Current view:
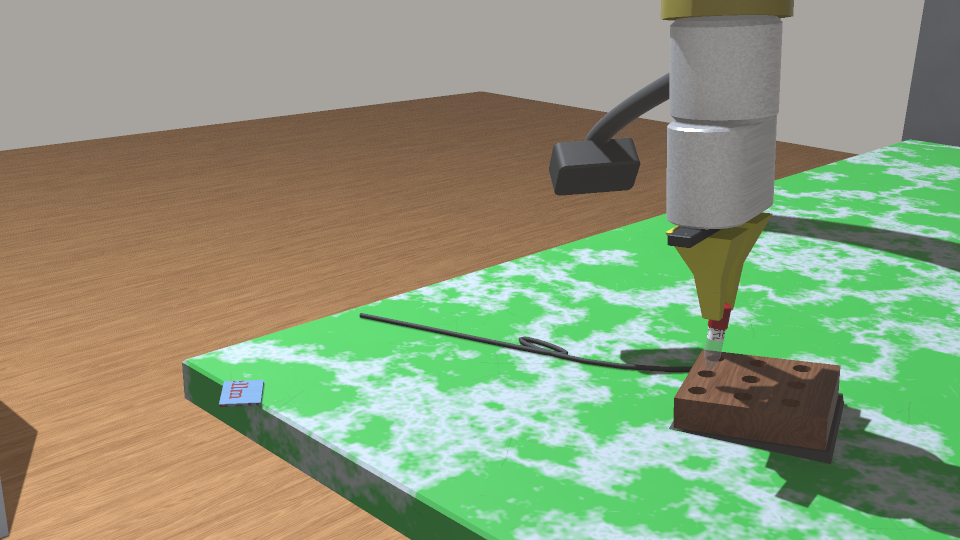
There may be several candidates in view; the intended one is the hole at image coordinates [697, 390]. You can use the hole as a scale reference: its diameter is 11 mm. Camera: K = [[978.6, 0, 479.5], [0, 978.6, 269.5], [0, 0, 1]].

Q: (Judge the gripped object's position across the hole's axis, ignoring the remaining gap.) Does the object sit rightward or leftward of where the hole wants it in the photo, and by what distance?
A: Rightward, 6.4 mm
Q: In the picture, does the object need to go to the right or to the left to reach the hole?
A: It needs to go to the left.
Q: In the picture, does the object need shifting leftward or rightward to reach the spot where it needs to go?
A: It needs shifting leftward.
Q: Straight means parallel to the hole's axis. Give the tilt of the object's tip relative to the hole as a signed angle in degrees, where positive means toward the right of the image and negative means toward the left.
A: -8°
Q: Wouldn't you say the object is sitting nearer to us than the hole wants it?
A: No
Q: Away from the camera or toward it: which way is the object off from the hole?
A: away
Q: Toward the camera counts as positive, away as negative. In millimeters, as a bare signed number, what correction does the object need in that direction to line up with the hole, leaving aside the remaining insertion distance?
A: 8.3
